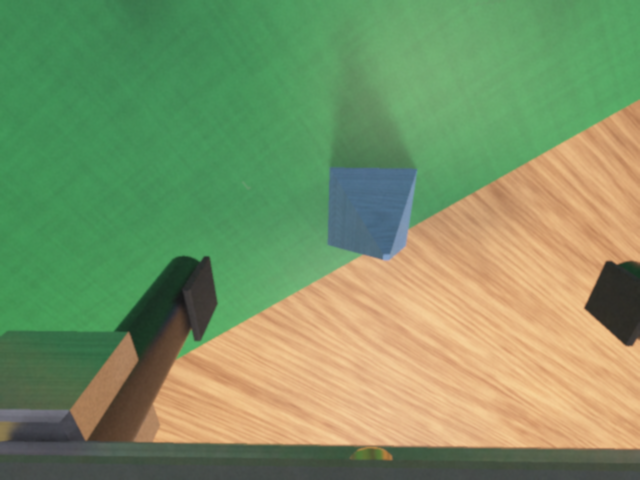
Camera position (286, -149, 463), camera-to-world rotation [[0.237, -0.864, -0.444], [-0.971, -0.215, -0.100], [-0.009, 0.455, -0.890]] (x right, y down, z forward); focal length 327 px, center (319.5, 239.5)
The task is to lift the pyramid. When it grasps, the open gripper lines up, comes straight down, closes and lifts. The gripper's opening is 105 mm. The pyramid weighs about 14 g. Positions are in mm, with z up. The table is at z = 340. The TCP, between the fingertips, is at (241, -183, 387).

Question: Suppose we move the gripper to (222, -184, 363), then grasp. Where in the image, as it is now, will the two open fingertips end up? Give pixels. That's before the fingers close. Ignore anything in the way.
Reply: (230, 285) and (514, 288)

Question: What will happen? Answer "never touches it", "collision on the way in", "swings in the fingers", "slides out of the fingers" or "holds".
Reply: never touches it
